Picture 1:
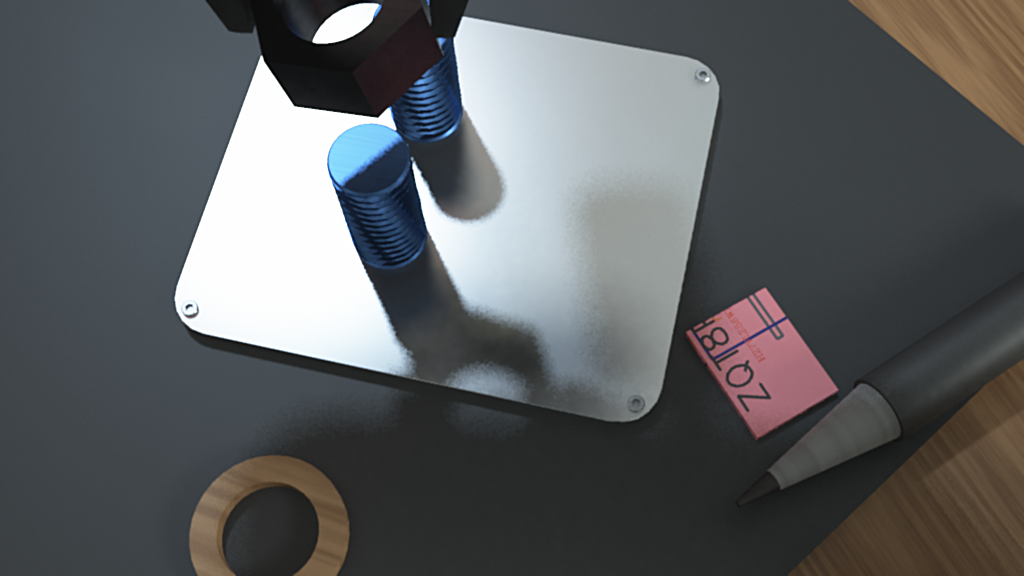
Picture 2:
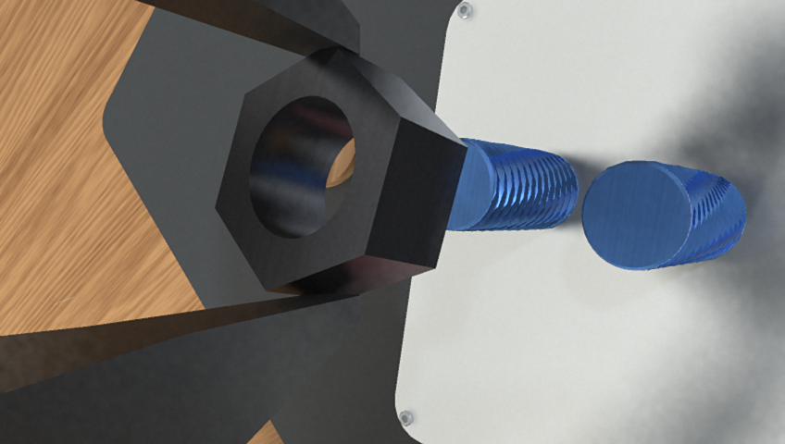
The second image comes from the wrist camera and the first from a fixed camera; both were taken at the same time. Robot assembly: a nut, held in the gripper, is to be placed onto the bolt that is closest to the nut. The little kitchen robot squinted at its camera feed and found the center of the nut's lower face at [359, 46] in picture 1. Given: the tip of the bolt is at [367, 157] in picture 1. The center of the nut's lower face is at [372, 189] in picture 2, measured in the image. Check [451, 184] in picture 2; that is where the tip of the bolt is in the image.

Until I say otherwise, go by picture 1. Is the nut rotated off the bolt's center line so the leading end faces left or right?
right
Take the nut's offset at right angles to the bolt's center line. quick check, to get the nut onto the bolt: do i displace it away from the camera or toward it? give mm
toward the camera, 6.0 mm
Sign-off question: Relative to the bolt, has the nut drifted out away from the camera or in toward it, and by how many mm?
Out away from the camera, 6.0 mm
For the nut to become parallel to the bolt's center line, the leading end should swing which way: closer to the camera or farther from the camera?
farther
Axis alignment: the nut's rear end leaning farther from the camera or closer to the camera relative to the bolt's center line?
farther
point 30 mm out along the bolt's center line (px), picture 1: [348, 87]
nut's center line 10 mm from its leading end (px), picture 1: [344, 17]
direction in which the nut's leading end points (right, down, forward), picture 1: [0.19, 0.39, 0.90]
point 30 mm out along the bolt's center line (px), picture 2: [356, 178]
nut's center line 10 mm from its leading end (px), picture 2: [331, 176]
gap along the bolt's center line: 34.4 mm
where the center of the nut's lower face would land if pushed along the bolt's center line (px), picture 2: [481, 194]
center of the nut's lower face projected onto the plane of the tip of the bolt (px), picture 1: [380, 131]
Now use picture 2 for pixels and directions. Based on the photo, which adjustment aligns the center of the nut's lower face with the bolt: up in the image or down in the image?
up
